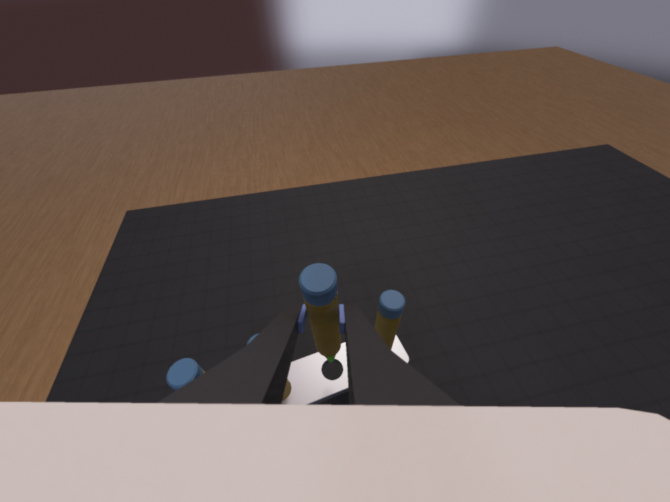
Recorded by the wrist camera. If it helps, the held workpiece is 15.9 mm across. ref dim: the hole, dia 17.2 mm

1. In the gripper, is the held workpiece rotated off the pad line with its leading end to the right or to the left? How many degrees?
Right, 3°

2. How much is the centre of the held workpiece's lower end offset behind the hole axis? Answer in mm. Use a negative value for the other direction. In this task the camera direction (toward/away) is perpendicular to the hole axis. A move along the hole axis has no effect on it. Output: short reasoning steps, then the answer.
Leading end at [331, 362], hole at [332, 369]
Gap along the axis ≈ 18.8 mm
Pushed straight in, it lands at [332, 372]
Its miss has a component of 3.6 px toward the viewer
Scale that way ≈ 1.3 px/mm
Offset = 3.6 / 1.3 = 2.8 mm
So: -2.8

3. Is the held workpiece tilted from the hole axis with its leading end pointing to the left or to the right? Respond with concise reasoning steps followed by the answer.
Leading end at [331, 362]
50 mm back along its center line: [327, 336]
If it were straight, that would be at [329, 329]
The difference has a component of 2.9 px to the left
At about 1.68 px/mm, that's 2.9 / 1.68 = 1.7 mm
Its back end leans asin(1.7 / 50) = 2° that way, so its leading end points to the right
So: Right

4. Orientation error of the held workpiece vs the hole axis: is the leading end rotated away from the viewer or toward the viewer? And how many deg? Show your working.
If it were straight, the held workpiece would be seen about 22° from end-on
It's seen about 17° from end-on
Its back end leans 22 - 17 = 5° toward the viewer, so its leading end points away from the viewer
So: Away, 5°
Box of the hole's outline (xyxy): [321, 358, 343, 380]
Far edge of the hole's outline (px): [331, 358]
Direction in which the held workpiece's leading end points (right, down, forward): [0.05, 0.61, 0.79]
